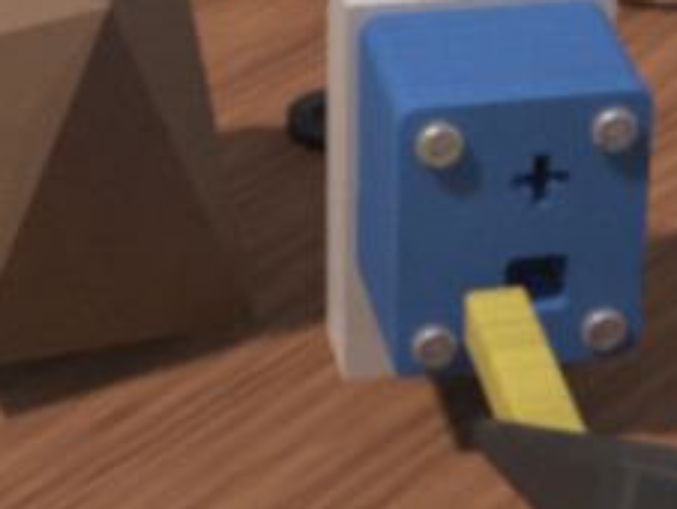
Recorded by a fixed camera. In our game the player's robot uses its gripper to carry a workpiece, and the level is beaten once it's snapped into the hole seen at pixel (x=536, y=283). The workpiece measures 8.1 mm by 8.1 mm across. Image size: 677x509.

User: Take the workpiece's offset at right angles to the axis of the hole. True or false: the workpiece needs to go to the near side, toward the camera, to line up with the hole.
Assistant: False
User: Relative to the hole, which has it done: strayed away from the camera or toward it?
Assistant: toward
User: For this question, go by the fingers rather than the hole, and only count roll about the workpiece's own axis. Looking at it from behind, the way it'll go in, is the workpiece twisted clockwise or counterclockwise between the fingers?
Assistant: counterclockwise
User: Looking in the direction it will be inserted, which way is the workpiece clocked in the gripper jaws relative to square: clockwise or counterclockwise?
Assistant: Counterclockwise
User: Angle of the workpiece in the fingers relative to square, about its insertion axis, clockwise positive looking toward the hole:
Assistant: -22.6°
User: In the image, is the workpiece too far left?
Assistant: Yes
